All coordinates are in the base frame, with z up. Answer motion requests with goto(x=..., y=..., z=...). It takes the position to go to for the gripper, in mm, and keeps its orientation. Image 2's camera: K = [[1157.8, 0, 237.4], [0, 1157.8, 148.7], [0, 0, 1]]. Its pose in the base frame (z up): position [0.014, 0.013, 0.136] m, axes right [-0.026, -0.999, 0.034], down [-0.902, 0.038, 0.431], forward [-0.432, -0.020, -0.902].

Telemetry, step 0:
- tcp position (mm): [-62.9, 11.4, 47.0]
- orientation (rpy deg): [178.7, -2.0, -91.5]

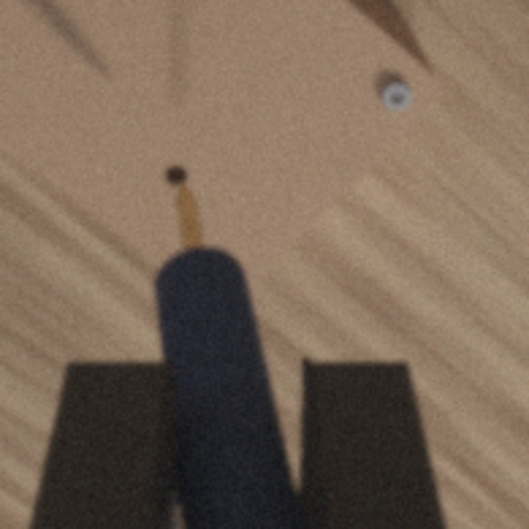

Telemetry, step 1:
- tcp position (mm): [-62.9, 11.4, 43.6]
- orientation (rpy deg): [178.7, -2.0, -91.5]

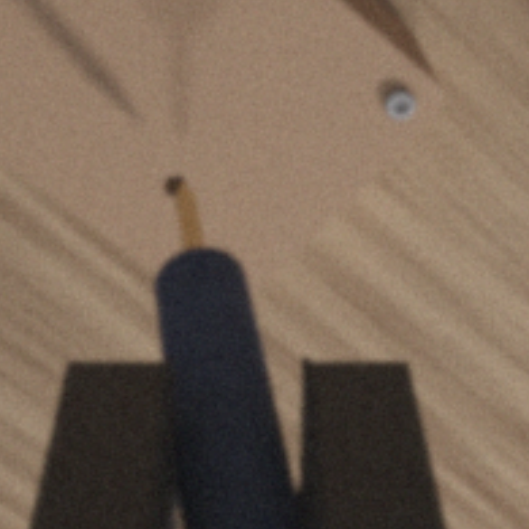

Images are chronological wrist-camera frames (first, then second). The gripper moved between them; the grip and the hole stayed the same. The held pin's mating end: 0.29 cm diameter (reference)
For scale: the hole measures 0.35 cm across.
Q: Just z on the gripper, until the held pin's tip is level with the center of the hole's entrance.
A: goto(x=-62.9, y=11.4, z=39.0)
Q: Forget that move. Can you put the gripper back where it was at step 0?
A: goto(x=-62.9, y=11.4, z=47.0)
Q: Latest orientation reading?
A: [178.7, -2.0, -91.5]
